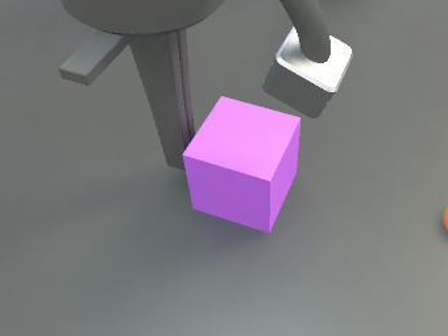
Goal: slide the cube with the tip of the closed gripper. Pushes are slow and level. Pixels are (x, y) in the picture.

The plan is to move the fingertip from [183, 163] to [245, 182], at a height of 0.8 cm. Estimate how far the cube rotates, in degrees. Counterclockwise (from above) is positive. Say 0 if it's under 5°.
0
